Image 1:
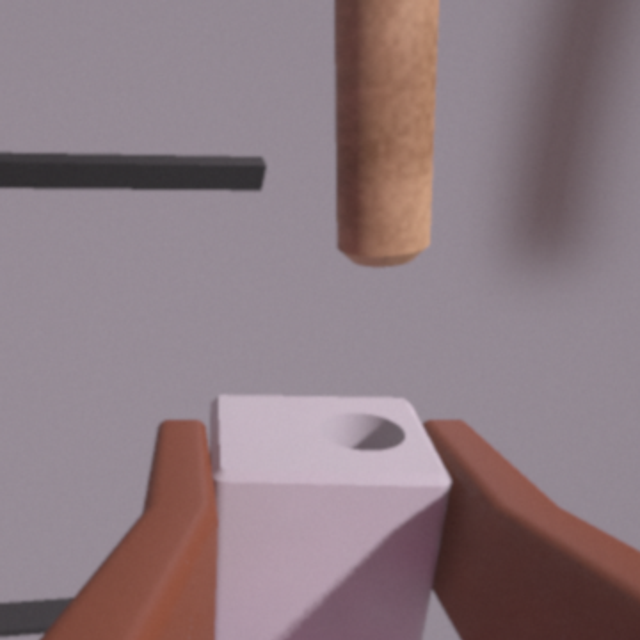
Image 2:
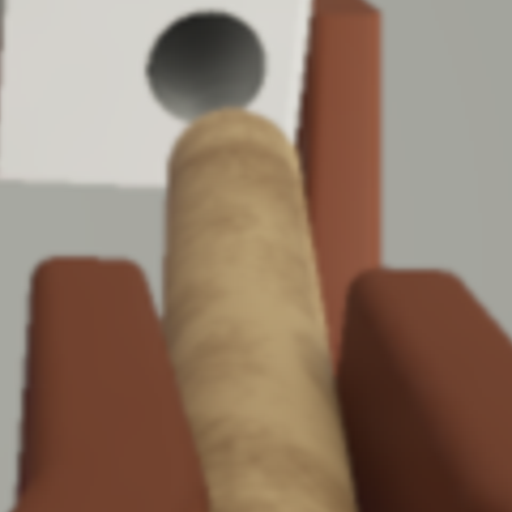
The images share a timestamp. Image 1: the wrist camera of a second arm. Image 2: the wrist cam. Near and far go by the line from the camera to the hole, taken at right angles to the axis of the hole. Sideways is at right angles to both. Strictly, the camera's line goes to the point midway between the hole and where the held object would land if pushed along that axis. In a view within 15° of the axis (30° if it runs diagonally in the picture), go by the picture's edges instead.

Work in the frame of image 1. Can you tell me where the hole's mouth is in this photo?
(362, 431)
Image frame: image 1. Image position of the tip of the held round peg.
(382, 258)
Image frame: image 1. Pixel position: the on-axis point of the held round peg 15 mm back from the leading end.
(384, 144)
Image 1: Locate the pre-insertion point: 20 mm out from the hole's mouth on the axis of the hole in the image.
(376, 306)
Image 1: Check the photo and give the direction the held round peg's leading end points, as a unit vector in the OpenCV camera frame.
[0.10, 0.89, 0.43]
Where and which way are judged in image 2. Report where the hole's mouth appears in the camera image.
(206, 68)
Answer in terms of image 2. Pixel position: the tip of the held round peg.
(231, 164)
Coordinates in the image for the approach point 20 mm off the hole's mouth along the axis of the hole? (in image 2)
(228, 123)
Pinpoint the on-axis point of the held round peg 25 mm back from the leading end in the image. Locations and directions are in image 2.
(237, 255)
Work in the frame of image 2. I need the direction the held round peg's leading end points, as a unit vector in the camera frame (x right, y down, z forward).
[0.17, -0.35, 0.92]
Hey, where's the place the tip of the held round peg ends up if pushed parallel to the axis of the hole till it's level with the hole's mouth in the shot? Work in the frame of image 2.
(201, 84)
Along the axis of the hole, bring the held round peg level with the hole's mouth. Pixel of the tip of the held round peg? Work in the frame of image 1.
(361, 436)
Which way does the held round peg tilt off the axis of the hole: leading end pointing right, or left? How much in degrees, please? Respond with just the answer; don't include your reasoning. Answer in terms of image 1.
6° right
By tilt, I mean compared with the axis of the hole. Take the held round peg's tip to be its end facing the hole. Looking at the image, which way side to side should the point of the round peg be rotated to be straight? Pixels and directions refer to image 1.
Left
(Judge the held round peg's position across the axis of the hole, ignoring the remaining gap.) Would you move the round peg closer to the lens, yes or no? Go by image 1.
No
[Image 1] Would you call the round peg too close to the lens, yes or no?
Yes
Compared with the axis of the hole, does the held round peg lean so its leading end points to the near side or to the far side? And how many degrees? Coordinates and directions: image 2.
3° to the far side
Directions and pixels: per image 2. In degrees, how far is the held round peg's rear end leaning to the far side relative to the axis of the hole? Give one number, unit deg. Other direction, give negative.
-3
